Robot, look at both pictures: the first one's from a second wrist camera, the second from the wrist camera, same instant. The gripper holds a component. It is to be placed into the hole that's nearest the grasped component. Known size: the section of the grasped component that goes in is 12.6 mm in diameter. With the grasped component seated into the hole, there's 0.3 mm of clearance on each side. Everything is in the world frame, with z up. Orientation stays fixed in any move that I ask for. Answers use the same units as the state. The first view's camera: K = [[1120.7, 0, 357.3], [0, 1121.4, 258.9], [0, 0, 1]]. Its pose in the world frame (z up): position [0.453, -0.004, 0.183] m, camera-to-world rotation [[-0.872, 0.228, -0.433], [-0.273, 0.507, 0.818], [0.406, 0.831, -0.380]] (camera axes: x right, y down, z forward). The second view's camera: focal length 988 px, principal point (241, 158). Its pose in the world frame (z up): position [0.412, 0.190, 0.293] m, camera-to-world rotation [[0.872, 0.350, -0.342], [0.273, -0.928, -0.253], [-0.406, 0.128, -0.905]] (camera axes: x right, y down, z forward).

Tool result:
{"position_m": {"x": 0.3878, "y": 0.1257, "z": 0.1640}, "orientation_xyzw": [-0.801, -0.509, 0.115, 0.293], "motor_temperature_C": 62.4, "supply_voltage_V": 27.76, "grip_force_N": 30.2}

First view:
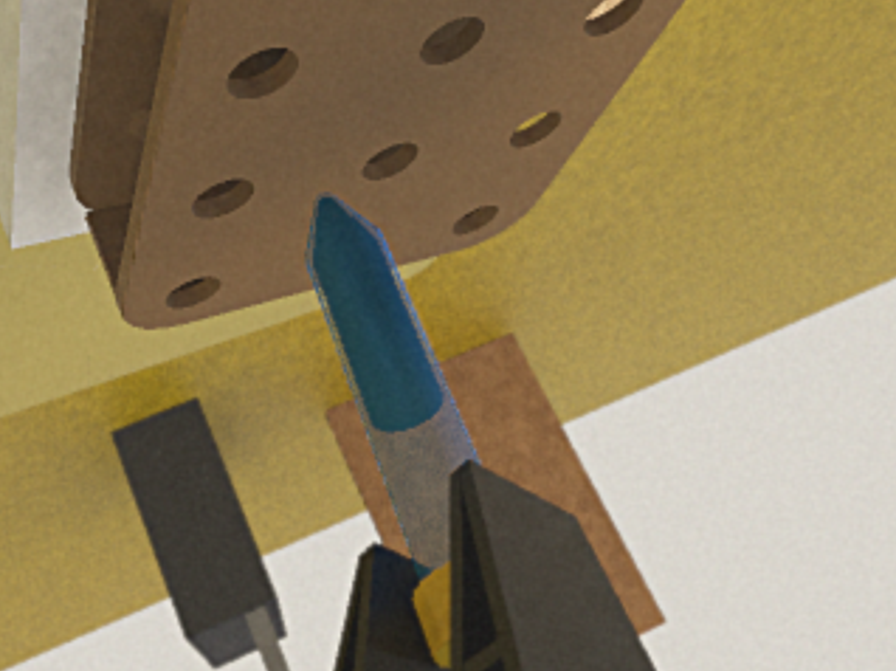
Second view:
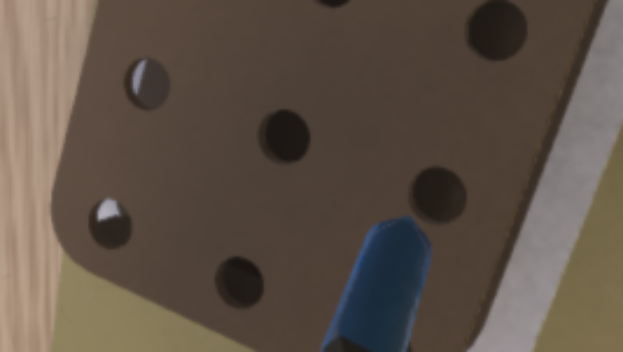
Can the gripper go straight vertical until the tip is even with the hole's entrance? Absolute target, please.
{"x": 0.3878, "y": 0.1257, "z": 0.1375}

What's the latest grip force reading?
30.2 N
